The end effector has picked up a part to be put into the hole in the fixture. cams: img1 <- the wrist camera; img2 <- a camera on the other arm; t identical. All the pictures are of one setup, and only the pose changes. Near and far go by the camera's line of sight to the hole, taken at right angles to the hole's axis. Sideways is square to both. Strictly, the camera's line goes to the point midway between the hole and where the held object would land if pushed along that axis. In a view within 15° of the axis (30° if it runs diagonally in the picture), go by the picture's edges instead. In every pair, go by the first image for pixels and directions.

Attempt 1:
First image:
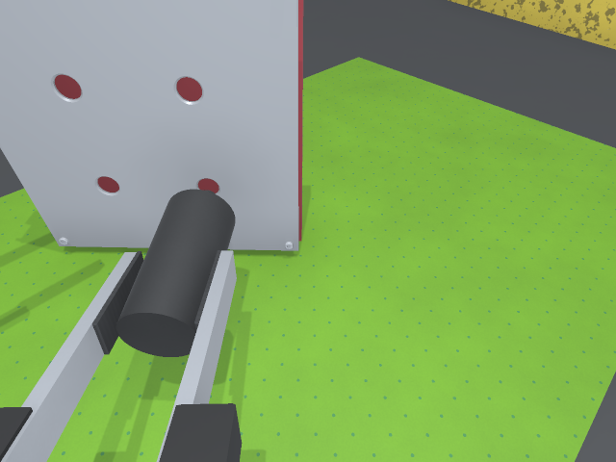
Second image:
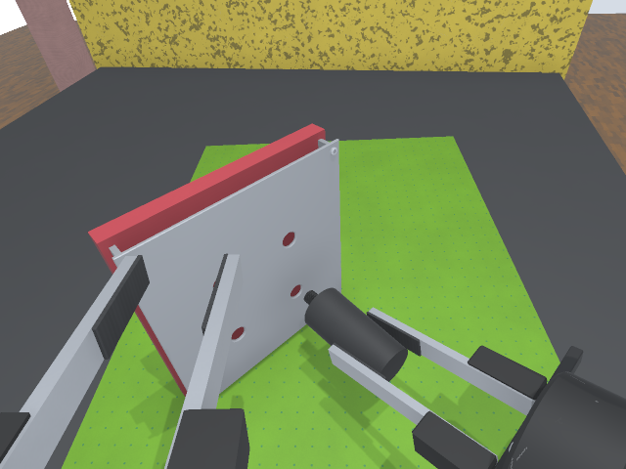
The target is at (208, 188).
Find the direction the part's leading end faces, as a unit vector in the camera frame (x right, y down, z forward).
[0.04, -0.69, 0.73]

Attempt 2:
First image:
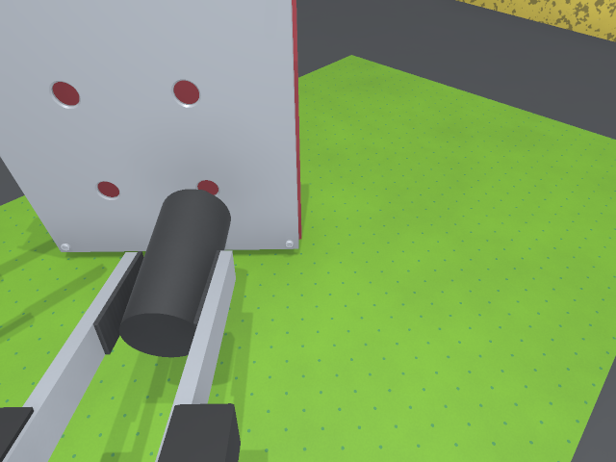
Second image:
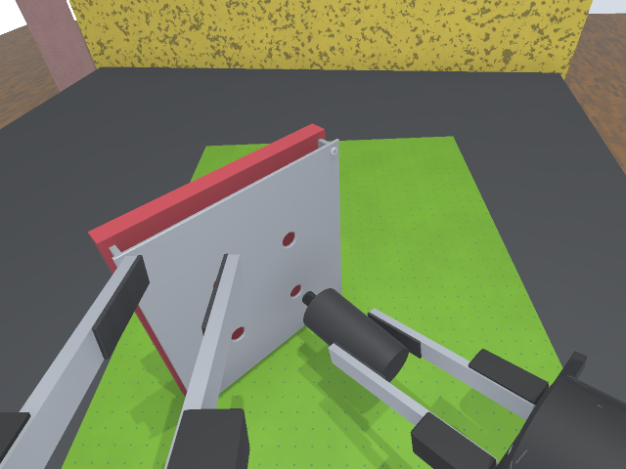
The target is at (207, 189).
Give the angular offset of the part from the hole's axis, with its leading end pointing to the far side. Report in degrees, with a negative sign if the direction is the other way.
0
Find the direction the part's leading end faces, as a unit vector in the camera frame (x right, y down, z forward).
[-0.01, -0.69, 0.72]

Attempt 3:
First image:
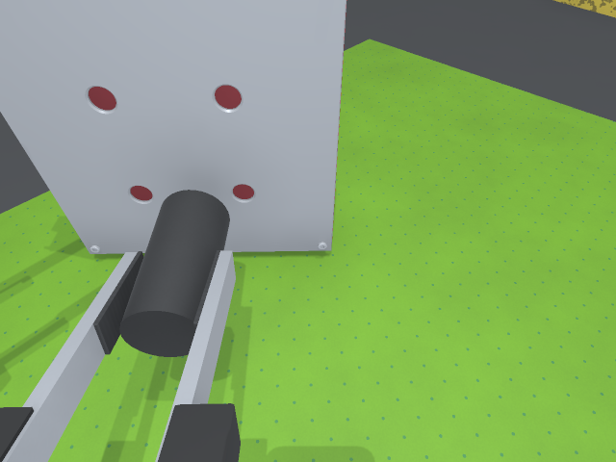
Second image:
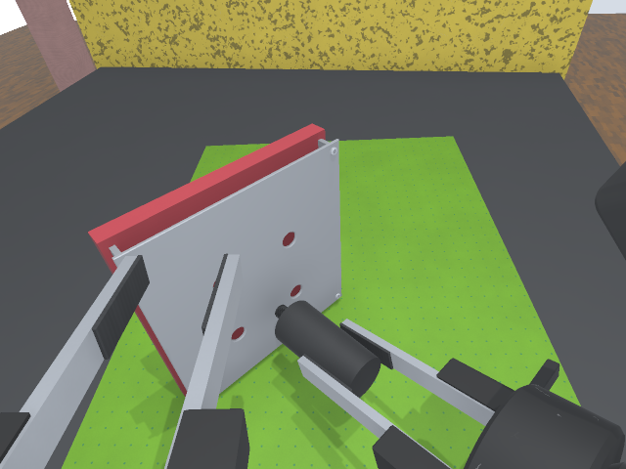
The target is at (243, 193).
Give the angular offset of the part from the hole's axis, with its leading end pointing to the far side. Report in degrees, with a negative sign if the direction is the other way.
5
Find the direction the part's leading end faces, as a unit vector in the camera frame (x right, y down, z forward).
[-0.03, -0.67, 0.74]

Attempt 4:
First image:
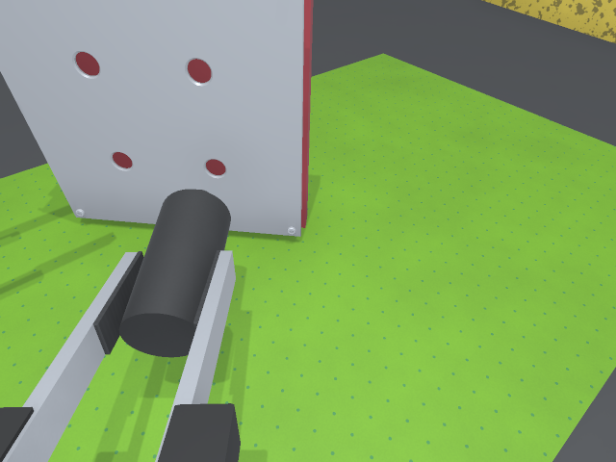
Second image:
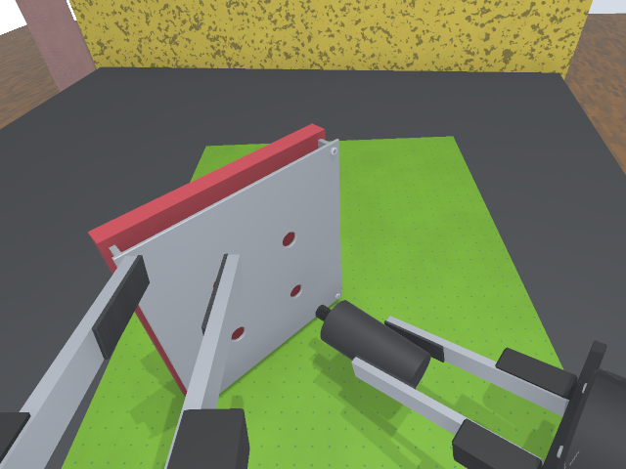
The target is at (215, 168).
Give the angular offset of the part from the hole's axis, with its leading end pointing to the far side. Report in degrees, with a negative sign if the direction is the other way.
3
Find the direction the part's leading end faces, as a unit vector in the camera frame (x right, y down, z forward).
[-0.01, -0.69, 0.72]

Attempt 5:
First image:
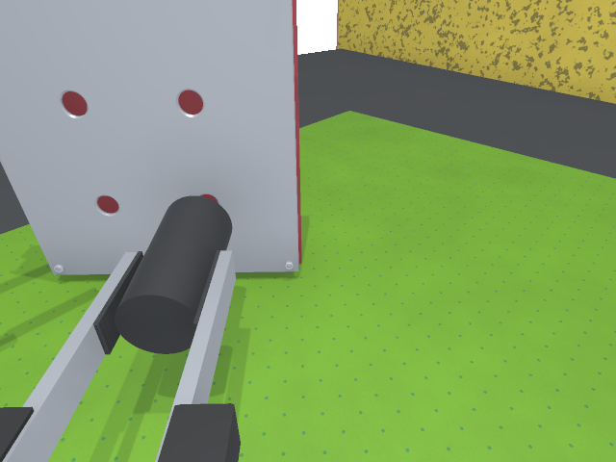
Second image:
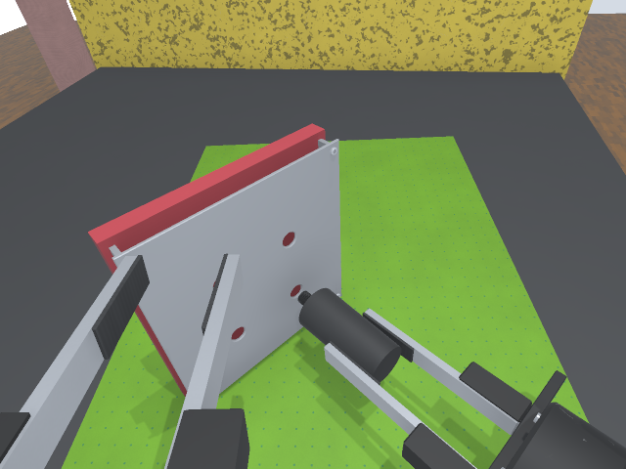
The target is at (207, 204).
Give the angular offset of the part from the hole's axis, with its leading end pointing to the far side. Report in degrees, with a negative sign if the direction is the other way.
0
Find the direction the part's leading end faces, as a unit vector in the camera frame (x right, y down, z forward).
[-0.01, -0.55, 0.83]

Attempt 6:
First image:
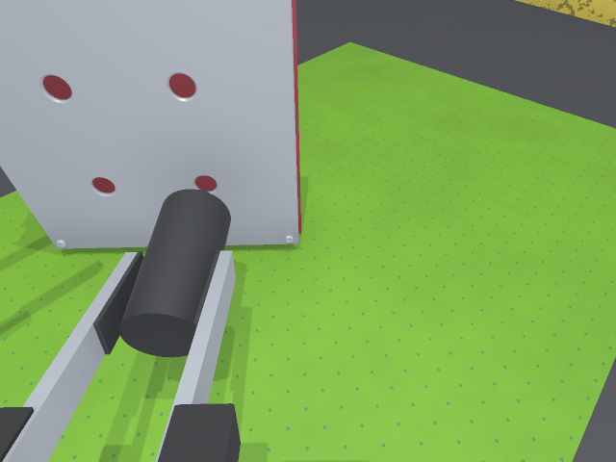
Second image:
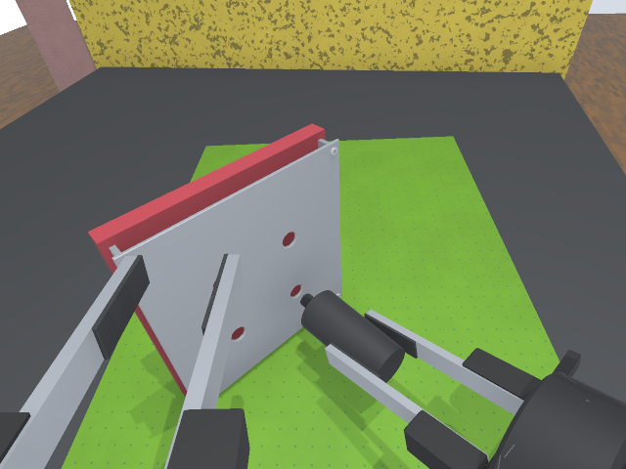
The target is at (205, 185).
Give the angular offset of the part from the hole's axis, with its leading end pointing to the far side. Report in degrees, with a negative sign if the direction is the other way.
1
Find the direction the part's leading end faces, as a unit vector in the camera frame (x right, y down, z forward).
[-0.01, -0.69, 0.72]
